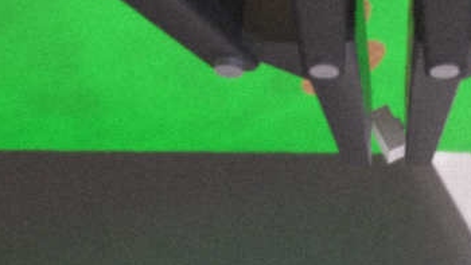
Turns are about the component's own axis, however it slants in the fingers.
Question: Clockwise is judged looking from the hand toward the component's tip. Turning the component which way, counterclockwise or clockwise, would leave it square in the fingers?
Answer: Clockwise

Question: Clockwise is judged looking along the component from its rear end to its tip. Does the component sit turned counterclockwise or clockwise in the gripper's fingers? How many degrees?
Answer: Counterclockwise, 28°

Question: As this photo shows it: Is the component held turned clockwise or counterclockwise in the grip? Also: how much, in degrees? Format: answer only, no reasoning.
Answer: Counterclockwise, 28°

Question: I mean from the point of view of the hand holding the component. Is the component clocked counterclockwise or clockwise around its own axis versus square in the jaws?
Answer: Counterclockwise
